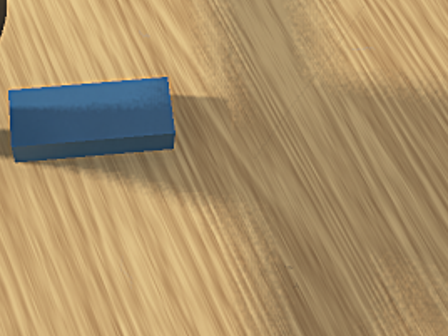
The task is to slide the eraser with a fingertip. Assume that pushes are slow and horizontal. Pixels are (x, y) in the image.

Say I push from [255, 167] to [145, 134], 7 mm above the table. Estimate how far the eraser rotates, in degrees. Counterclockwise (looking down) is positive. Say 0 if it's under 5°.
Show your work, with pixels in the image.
In the image, it goes mostly left.
The center of mass is at [91, 119].
The push's line passes through the center of mass.
Pushing left, through the center of mass, slides it with almost no turn.
Answer: 0
